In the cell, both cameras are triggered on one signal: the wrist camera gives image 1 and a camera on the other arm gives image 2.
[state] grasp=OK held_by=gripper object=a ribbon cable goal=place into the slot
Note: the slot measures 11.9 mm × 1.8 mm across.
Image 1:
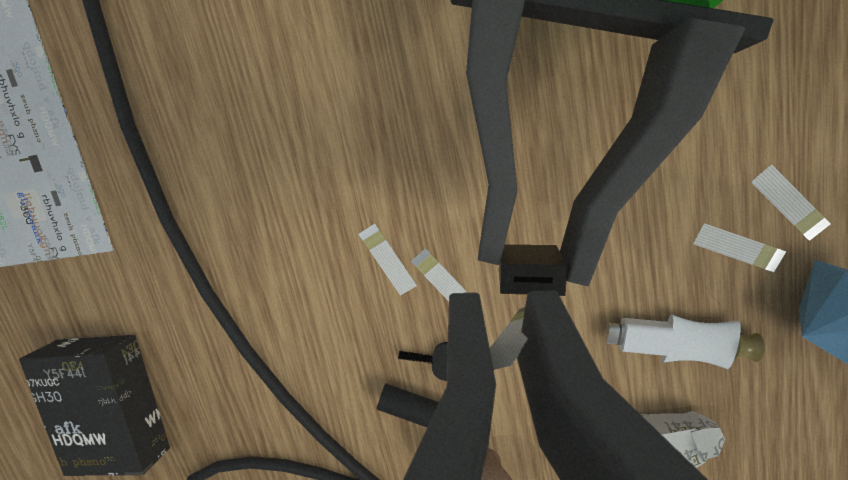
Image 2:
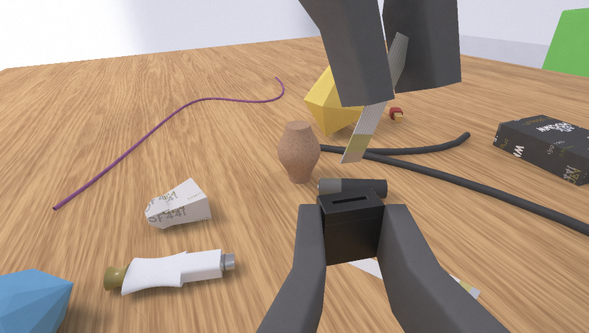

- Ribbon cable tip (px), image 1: (536, 304)
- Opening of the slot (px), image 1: (533, 280)
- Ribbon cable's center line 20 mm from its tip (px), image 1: (515, 333)
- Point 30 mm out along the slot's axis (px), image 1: (544, 321)
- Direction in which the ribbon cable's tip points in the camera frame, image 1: [0.47, -0.24, 0.85]
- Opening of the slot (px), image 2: (350, 199)
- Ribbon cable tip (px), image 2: (350, 162)
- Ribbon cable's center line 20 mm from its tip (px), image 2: (376, 103)
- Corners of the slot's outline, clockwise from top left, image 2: (331, 200), (365, 195), (367, 198), (333, 203)
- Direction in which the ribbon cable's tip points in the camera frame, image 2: [-0.31, 0.86, 0.41]
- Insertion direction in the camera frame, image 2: [0.02, 0.86, 0.50]
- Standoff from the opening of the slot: 0.0126 m
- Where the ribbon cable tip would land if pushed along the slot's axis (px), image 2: (347, 194)
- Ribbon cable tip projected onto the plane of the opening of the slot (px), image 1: (532, 288)
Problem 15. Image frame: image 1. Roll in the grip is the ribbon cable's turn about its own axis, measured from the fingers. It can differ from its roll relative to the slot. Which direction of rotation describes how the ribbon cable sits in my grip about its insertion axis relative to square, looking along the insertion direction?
Counterclockwise
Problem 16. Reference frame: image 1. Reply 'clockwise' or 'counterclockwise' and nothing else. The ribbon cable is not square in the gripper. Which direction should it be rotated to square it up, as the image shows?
clockwise
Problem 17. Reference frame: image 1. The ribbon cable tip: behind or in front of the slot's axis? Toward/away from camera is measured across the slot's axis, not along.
Behind
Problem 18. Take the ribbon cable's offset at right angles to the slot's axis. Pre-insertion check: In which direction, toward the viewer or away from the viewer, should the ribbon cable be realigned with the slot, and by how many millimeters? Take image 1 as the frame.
Toward the viewer, 2.6 mm
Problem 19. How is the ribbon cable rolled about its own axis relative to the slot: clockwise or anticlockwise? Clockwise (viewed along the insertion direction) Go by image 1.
Anticlockwise
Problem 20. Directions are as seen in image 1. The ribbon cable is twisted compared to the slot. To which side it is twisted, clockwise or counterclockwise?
Counterclockwise
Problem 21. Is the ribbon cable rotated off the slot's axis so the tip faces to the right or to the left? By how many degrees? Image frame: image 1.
Right, 19.1°
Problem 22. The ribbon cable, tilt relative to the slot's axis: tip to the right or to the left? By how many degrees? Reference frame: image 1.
Right, 19.1°
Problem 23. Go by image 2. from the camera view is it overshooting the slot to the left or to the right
to the left
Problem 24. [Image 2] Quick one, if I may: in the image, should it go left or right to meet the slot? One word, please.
right
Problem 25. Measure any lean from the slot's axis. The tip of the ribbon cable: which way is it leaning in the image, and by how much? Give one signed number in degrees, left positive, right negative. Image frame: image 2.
17.9°
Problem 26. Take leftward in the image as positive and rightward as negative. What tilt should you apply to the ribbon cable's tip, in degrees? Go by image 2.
-17.9°
